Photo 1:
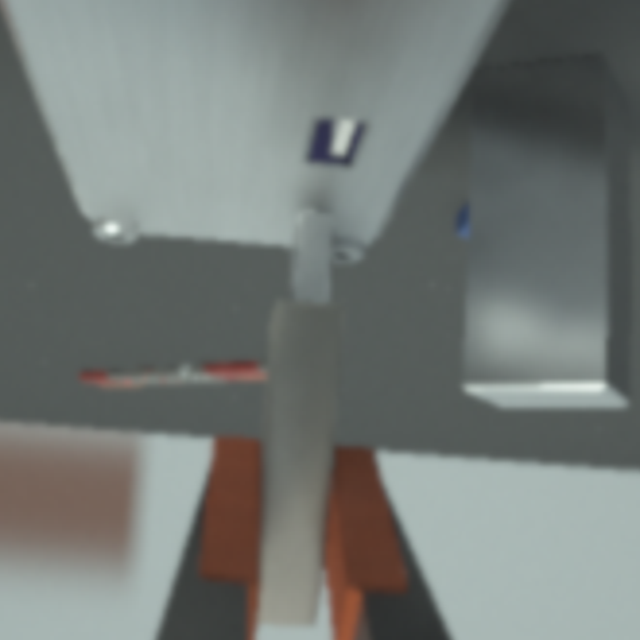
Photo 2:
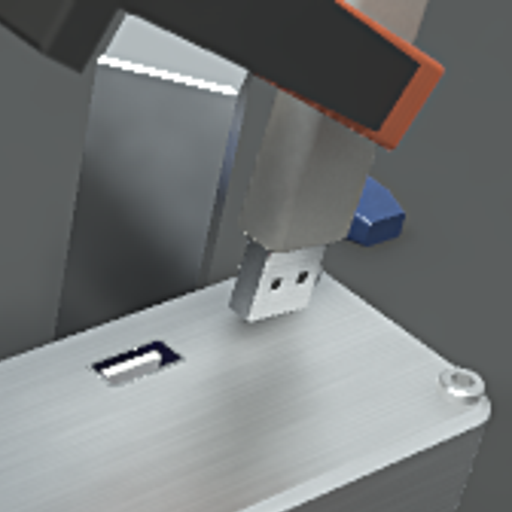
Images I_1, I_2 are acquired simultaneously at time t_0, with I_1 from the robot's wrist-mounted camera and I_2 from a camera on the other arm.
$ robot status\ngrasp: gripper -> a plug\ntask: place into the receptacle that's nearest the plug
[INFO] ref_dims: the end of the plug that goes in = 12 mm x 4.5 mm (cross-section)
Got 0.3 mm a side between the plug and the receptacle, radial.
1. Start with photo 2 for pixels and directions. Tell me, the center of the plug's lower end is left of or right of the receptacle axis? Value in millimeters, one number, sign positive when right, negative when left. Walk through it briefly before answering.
Tip at x=266, y=308, receptacle at x=136, y=362
Gap along the axis ≈ 0.8 mm
Pushed straight in, it lands at x=265, y=312
Its miss has a component of 115.5 px right
Scale that way ≈ 7.2 px/mm
Offset = 115.5 / 7.2 = 16.0 mm
=> 16.0
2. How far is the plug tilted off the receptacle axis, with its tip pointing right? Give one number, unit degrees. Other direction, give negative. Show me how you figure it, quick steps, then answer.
Tip at x=266, y=308
30 mm back along its center line: x=330, y=111
If it were straight, that would be at x=313, y=115
The difference has a component of 16.3 px right
At about 7.61 px/mm, that's 16.3 / 7.61 = 2.1 mm
Its tail end leans asin(2.1 / 30) = 4° that way, so its tip points left
=> -4
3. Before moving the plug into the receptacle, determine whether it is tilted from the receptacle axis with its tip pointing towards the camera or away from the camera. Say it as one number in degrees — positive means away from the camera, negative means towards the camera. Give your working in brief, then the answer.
If it were straight, the plug would be seen about 58° from end-on
It's seen about 63° from end-on
Its tail end leans 63 - 58 = 5° away from the camera, so its tip points towards the camera
=> -5
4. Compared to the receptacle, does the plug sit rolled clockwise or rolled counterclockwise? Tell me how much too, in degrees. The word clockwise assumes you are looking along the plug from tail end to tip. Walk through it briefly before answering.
Across its tip, its midline runs from x=256, y=300 to x=277, y=316
Matched to the receptacle, that would run from x=256, y=300 to x=277, y=316
So it's rolled about 0°
=> 0°
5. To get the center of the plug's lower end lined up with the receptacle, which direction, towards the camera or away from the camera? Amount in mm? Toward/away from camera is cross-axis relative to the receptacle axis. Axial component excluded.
towards, 18.5 mm
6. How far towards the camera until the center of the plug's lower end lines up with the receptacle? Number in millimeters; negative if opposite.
18.5
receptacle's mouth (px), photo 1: x=334, y=143
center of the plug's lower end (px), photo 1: x=314, y=220
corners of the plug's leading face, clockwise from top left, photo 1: x=300, y=208, x=336, y=212, x=326, y=230, x=294, y=227
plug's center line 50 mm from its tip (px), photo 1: x=284, y=597
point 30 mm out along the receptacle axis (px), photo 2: x=174, y=165
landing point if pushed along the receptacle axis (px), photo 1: x=314, y=214
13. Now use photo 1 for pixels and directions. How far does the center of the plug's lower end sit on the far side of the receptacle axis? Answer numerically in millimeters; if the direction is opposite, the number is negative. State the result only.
24.4
